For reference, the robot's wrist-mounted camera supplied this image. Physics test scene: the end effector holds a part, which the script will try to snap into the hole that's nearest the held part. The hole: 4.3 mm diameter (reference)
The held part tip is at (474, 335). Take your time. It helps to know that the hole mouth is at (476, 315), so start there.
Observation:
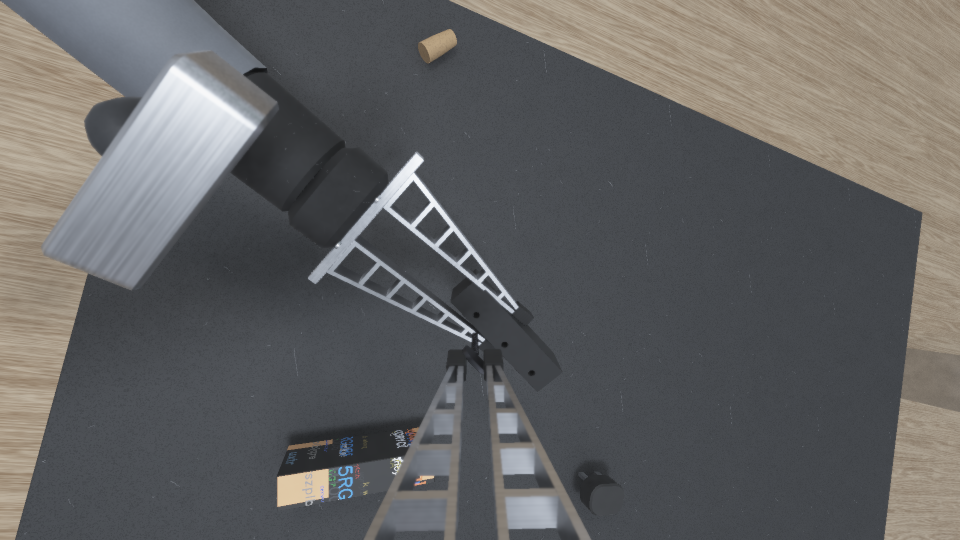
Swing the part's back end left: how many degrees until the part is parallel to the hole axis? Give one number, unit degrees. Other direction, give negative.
0

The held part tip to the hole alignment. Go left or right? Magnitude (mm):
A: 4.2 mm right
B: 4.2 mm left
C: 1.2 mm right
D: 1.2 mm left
C

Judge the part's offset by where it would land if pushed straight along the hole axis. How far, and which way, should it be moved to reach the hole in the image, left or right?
1.2 mm right

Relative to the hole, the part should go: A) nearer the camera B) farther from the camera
A

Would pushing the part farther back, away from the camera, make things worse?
Yes

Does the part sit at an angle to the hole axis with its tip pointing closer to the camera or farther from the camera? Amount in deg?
farther, 3°

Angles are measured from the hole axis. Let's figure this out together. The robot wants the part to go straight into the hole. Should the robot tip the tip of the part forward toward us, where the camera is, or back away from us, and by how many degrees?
Forward toward us, 3 degrees.

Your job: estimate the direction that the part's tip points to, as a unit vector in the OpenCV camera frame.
[-0.02, -0.18, 0.98]

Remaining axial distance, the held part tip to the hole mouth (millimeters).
29.6 mm

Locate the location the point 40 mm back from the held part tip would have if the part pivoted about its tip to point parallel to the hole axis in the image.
(475, 369)

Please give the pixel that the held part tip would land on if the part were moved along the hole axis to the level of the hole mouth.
(474, 317)

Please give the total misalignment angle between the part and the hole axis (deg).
3°

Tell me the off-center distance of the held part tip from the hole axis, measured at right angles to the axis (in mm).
1.7 mm
